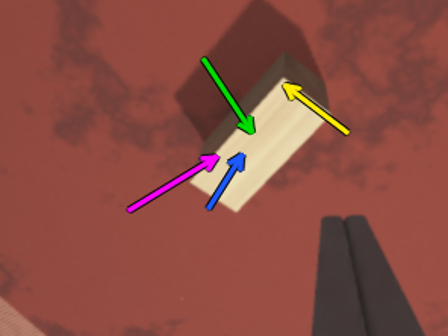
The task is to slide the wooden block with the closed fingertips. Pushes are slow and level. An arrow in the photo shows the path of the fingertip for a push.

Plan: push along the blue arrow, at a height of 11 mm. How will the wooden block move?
It slides along with almost no turn.
